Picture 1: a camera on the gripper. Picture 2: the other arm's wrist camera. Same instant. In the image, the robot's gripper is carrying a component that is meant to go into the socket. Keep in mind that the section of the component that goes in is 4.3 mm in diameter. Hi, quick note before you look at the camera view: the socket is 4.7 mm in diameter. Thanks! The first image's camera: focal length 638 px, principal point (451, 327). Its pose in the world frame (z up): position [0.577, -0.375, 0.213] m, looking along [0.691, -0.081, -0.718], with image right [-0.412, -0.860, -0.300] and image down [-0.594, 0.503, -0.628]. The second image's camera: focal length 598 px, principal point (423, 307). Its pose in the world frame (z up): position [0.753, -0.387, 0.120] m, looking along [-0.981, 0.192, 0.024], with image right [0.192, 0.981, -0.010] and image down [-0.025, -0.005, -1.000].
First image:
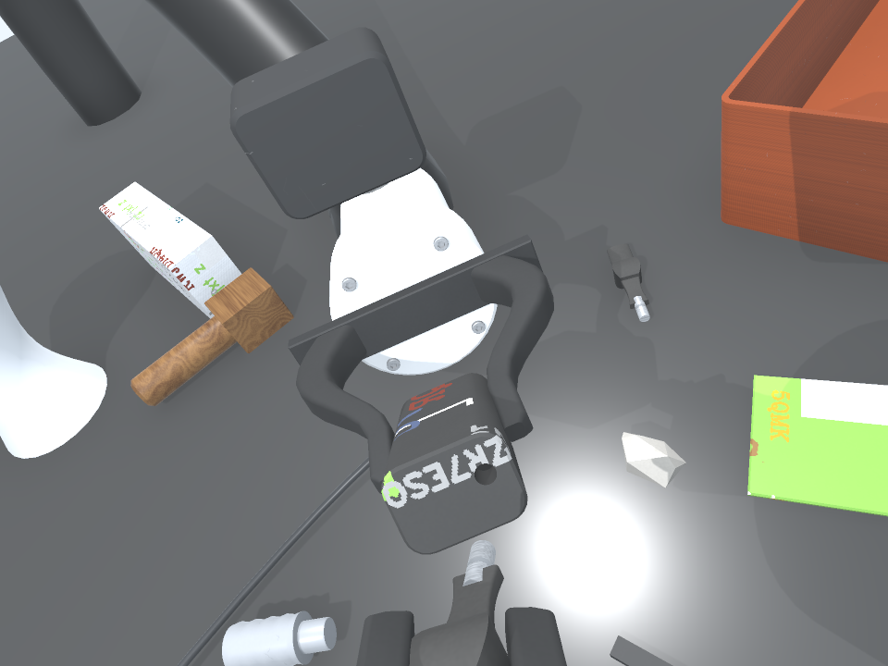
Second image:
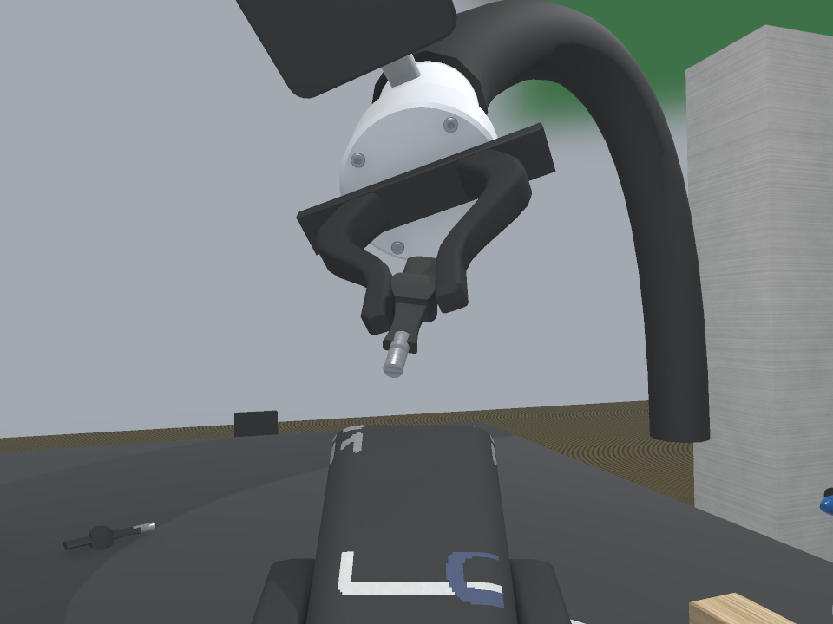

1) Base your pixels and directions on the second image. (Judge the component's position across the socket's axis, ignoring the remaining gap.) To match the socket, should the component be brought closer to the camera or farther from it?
Closer
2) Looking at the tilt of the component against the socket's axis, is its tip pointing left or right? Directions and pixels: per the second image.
left
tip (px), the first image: (483, 550)
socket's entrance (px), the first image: (485, 474)
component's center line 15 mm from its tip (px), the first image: (473, 607)
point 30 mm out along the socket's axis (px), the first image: (496, 544)
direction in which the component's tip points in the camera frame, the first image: [0.15, -0.21, 0.97]
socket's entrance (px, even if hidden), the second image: (369, 455)
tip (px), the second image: (392, 370)
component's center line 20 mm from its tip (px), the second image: (409, 314)
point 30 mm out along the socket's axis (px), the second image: (378, 345)
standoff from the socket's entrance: 25 mm
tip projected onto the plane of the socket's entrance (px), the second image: (388, 465)
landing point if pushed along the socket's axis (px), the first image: (476, 491)
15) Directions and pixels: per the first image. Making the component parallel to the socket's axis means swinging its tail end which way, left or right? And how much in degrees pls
9° right
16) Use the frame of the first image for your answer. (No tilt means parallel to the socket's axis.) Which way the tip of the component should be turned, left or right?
It should be turned to the left.
